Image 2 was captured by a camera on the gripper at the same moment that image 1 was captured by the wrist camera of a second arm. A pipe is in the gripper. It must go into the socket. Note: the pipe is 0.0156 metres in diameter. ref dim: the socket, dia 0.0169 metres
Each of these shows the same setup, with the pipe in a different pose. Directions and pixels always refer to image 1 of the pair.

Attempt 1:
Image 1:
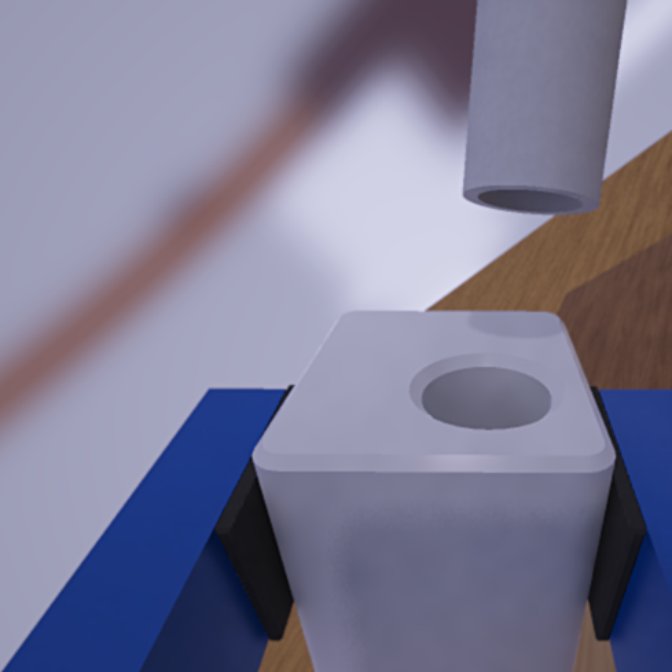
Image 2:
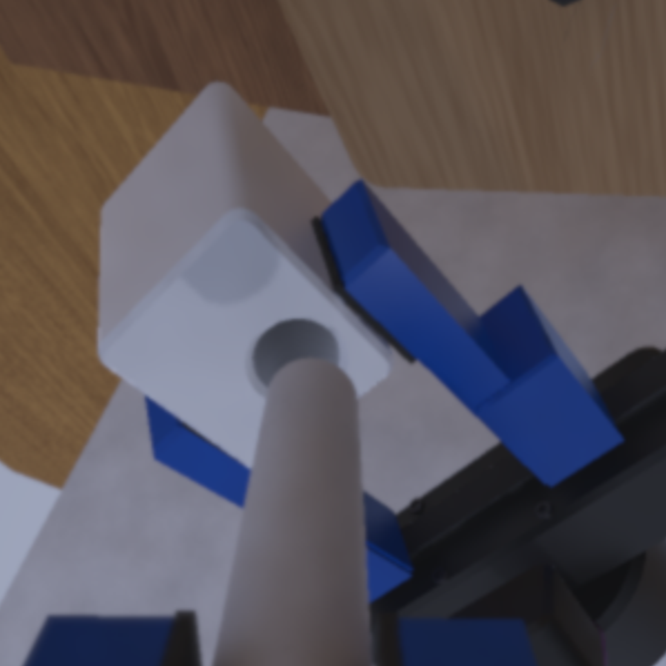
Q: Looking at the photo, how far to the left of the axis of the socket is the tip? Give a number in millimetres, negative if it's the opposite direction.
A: -4.3
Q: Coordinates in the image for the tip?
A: (529, 201)
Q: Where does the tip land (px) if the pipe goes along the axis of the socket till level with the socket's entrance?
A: (519, 367)

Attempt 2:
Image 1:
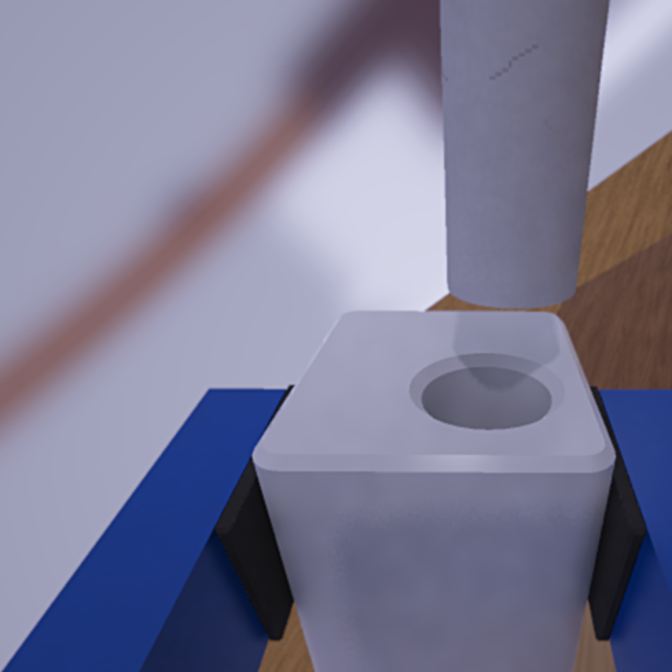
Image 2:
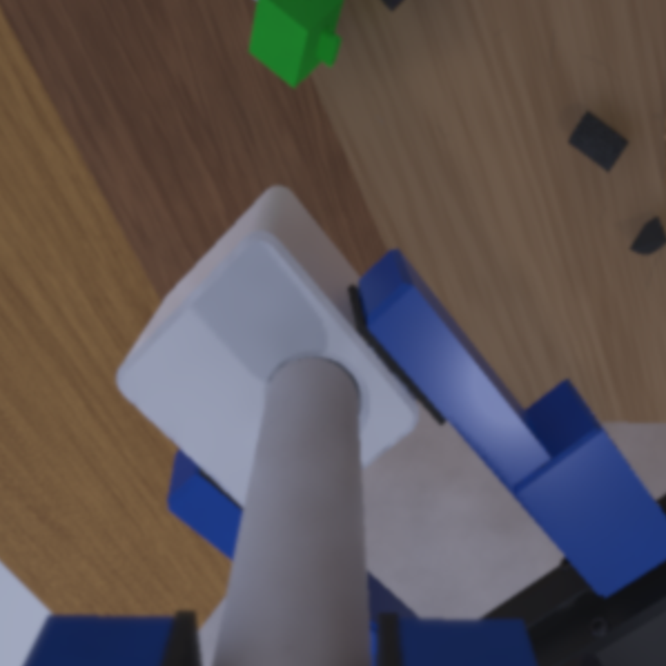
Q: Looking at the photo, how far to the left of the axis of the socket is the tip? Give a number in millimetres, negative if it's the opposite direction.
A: -2.6
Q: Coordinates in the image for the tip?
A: (510, 286)
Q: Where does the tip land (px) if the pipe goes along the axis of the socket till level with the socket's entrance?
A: (506, 373)
